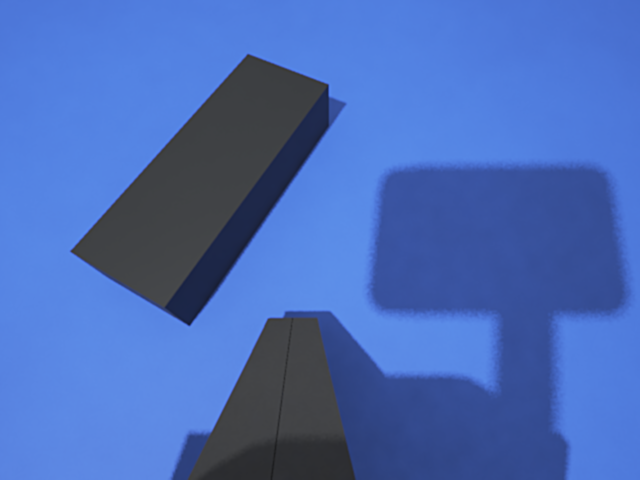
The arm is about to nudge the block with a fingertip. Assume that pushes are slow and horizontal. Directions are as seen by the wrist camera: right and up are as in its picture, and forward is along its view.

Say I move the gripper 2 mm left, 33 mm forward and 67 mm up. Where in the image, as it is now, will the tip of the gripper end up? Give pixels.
(294, 127)

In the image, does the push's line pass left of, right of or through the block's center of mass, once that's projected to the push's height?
Right of it

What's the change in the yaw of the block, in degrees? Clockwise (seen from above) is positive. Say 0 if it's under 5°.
-14

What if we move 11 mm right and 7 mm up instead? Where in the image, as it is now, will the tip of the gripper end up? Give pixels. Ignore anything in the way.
(332, 301)

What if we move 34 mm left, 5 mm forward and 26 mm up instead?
(182, 236)
